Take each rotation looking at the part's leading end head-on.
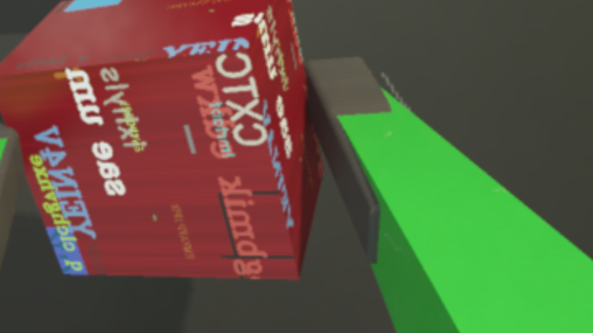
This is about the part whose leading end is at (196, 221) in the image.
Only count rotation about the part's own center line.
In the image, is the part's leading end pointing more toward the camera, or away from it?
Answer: Away
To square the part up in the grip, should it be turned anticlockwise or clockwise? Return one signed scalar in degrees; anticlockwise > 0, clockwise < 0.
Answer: -18.8
